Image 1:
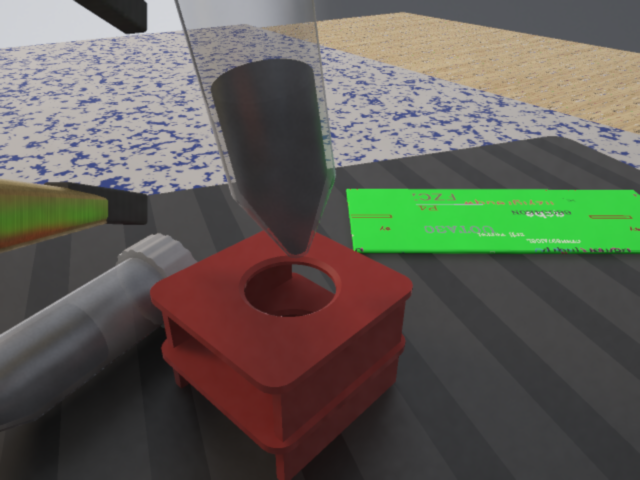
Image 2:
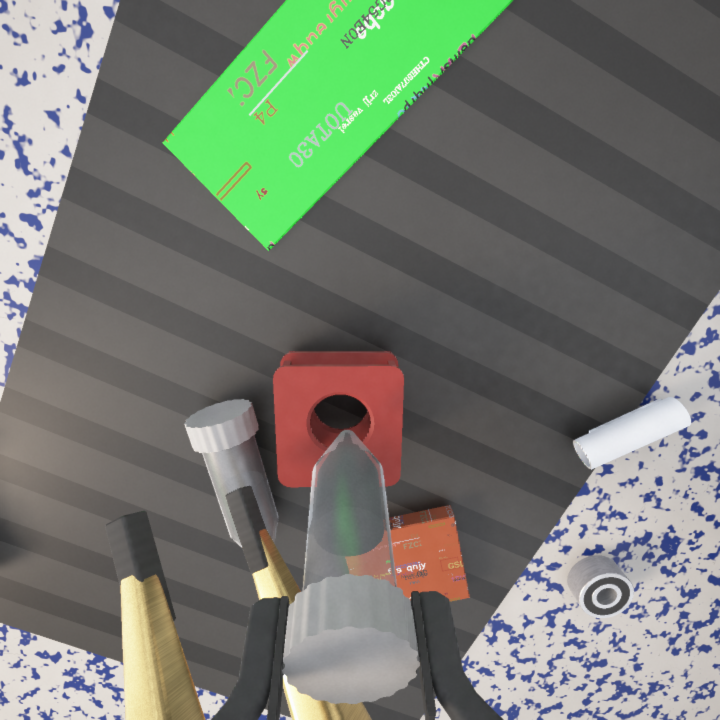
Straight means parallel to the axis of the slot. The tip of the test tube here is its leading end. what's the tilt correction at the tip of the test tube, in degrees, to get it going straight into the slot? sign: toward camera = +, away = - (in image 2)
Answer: -11.9°

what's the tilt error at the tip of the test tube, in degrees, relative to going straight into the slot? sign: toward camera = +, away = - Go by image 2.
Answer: +11.9°

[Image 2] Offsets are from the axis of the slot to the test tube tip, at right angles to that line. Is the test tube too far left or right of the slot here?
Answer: right

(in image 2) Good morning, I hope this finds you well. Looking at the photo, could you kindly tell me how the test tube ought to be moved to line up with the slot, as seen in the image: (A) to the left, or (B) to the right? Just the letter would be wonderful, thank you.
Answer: A

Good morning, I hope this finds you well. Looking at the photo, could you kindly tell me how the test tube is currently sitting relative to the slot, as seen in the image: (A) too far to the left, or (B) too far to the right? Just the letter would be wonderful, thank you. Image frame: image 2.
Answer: B
